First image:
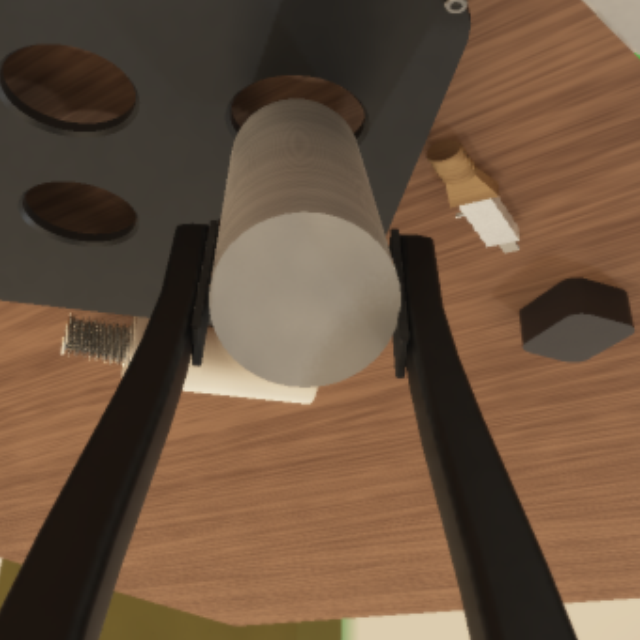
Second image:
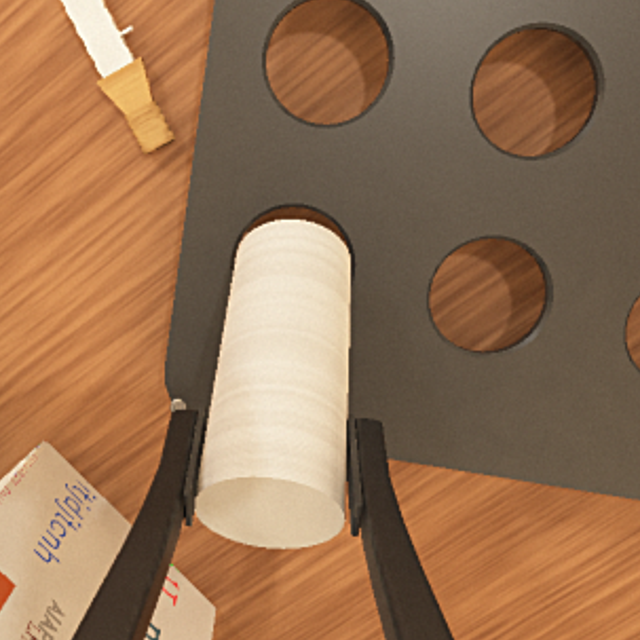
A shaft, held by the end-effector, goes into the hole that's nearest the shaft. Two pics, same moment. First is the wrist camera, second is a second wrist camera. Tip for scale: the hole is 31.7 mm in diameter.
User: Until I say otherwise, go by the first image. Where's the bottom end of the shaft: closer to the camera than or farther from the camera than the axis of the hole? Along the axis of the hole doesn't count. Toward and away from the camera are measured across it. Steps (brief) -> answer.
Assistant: Tip at [295, 161], hole at [296, 122]
Gap along the axis ≈ 9.5 mm
Pushed straight in, it lands at [297, 128]
Its miss has a component of 5.5 px farther from the camera
Scale that way ≈ 2.61 px/mm
Offset = 5.5 / 2.61 = 2.1 mm
Answer: Farther

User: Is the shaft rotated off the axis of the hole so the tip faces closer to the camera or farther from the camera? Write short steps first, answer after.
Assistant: If it were straight, the shaft would be seen about 54° from end-on
It's seen about 18° from end-on
Its tail end leans 54 - 18 = 36° closer to the camera, so its tip points farther from the camera
Answer: Farther
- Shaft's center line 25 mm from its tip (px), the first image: [297, 198]
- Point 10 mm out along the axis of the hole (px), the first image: [294, 157]
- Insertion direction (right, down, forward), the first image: [0.07, -0.78, 0.62]
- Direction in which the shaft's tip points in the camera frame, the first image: [0.01, -0.25, 0.97]
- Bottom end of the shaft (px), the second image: [293, 263]
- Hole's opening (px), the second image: [292, 266]
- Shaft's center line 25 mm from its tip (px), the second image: [286, 337]
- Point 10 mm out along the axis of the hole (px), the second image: [293, 271]
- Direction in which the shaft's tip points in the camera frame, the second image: [0.11, -0.75, 0.66]
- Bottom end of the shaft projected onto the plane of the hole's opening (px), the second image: [292, 258]

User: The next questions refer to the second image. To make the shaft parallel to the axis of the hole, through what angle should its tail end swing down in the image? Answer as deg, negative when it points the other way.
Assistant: -36

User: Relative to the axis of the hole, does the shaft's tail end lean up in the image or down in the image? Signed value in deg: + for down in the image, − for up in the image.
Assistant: 36

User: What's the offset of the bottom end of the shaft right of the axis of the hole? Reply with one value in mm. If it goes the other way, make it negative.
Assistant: -0.1
